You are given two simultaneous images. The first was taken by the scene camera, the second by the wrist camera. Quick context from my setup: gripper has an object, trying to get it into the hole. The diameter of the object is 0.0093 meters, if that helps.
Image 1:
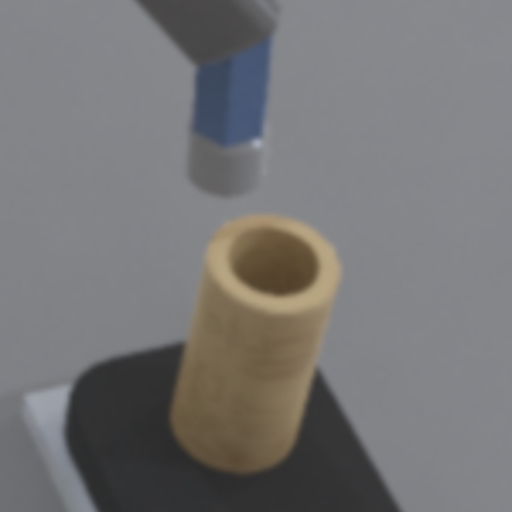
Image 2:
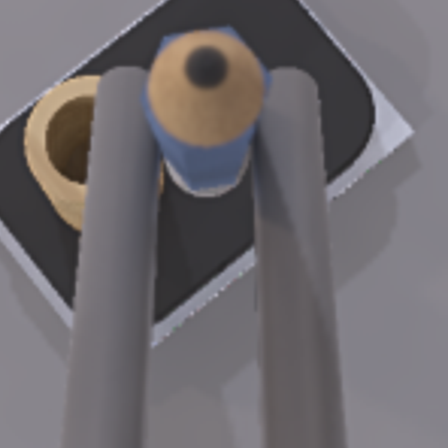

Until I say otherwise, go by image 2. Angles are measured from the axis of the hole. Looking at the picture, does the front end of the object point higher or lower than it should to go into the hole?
higher
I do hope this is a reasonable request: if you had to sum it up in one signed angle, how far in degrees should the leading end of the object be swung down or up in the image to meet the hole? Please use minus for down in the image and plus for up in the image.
-6°
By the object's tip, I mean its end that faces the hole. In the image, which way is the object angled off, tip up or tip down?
Tip up
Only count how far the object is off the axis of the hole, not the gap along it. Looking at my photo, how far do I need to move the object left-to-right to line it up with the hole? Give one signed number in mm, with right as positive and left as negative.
-15.1 mm
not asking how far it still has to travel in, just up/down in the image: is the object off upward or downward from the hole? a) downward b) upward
a
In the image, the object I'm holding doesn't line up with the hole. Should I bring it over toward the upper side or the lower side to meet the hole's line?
upper
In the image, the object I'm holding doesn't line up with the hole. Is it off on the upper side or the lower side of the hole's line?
lower
